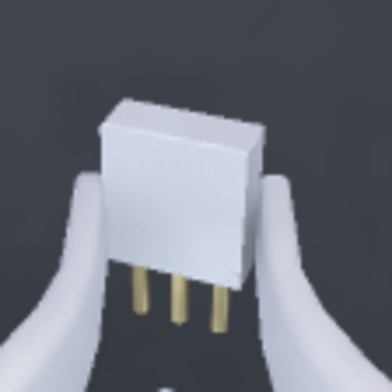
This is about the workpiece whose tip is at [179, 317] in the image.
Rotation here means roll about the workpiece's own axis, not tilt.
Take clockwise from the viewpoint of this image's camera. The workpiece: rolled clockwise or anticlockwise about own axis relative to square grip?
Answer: Clockwise
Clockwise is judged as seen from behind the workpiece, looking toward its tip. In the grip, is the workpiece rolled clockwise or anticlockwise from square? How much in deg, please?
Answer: Clockwise, 20°
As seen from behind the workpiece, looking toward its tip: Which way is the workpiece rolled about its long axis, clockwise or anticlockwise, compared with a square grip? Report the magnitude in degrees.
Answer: Clockwise, 20°
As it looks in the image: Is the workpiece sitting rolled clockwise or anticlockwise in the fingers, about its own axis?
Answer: Clockwise
